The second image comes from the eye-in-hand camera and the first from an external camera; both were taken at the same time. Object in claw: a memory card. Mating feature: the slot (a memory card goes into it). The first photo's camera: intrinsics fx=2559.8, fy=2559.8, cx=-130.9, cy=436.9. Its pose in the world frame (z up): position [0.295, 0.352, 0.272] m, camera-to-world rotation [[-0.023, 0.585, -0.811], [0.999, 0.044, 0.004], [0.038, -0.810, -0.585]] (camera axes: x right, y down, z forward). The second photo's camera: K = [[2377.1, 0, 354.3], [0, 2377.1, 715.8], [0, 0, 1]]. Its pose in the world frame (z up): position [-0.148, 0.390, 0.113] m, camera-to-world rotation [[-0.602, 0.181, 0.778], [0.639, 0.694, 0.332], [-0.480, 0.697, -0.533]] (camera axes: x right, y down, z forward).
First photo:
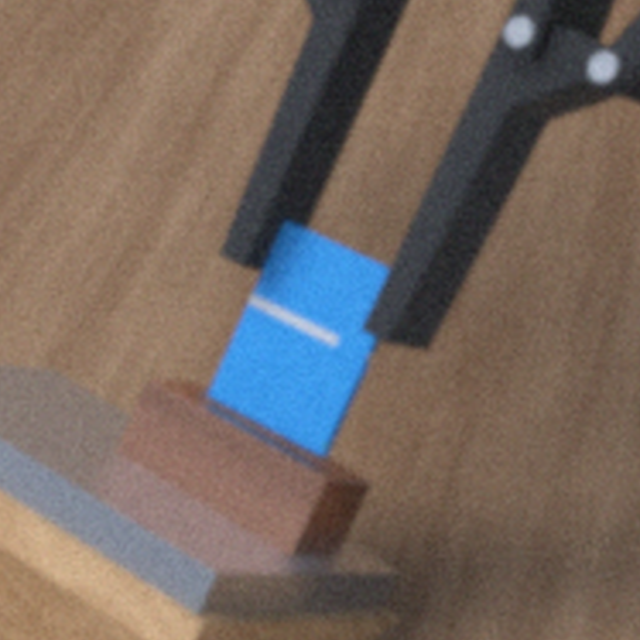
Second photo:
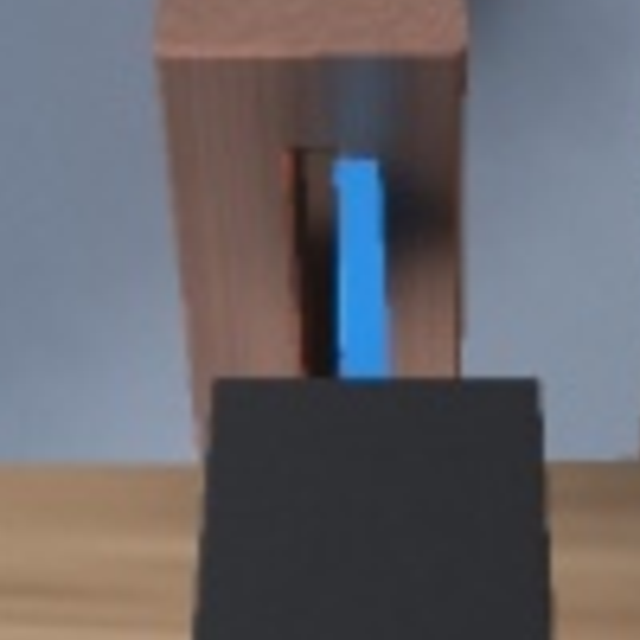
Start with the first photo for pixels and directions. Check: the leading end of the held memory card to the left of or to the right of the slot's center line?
Right

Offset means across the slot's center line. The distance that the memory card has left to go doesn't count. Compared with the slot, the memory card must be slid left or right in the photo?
Left

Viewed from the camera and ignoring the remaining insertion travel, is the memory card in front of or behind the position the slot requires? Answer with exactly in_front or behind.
behind

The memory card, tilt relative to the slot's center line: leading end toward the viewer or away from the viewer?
Toward
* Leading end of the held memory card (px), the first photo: (266, 426)
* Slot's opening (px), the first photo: (259, 429)
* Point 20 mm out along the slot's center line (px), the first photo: (309, 318)
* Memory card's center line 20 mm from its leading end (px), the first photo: (316, 315)
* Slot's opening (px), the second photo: (322, 332)
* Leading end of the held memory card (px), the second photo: (359, 336)
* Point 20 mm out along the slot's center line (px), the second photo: (313, 605)
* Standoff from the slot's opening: 1 mm
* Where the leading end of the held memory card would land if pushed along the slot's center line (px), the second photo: (359, 330)
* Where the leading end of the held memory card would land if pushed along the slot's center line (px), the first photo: (265, 429)

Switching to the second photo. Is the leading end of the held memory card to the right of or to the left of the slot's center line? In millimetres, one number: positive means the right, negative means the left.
2

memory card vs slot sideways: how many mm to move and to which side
2 mm, left
